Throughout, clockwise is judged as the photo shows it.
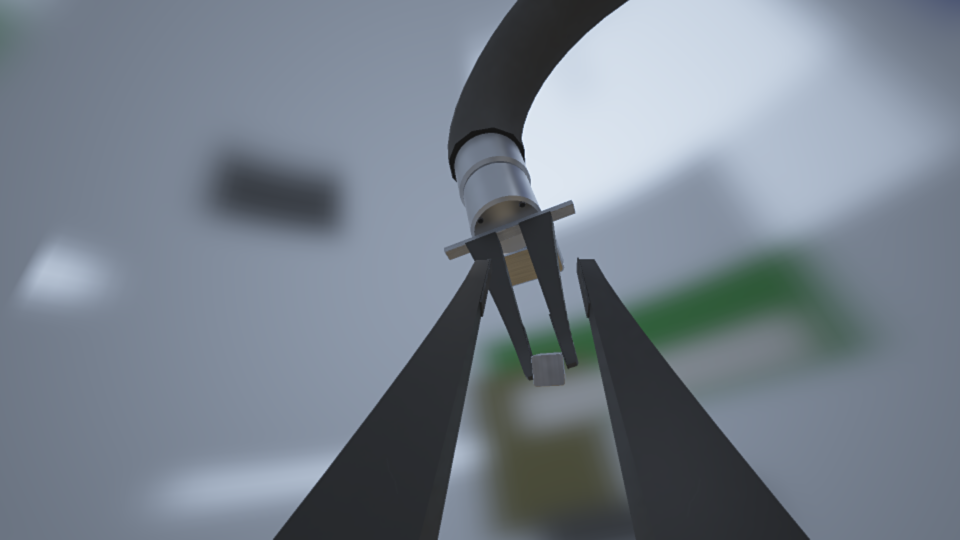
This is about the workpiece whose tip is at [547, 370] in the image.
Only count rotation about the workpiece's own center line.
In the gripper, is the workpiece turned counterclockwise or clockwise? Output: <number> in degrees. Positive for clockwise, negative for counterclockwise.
13
